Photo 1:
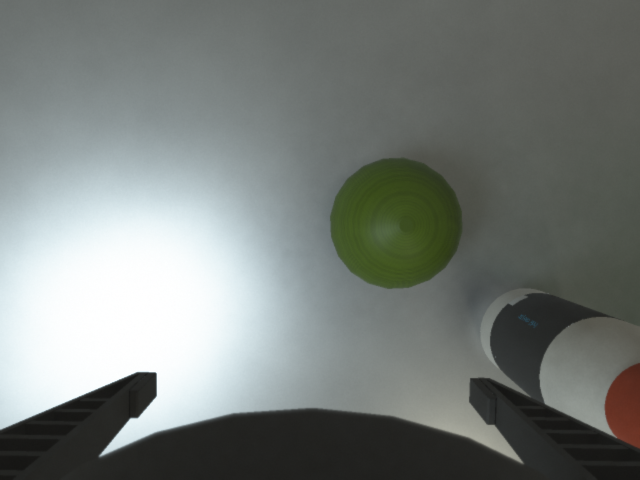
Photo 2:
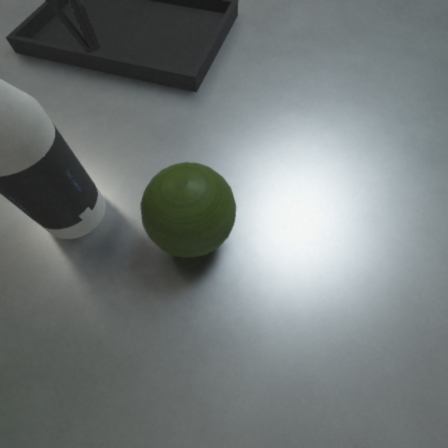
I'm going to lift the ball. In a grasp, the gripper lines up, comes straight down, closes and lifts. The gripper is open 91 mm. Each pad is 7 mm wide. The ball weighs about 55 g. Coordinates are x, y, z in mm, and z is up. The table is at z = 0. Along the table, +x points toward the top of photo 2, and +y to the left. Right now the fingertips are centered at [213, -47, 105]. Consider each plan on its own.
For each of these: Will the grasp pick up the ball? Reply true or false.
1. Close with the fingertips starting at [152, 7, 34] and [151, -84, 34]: true
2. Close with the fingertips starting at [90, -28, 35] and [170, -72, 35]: false
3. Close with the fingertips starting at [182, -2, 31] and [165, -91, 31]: false
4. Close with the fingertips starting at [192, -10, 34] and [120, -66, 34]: true
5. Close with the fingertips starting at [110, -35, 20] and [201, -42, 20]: true
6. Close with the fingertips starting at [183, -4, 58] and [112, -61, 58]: false
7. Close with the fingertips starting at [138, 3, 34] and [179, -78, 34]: true
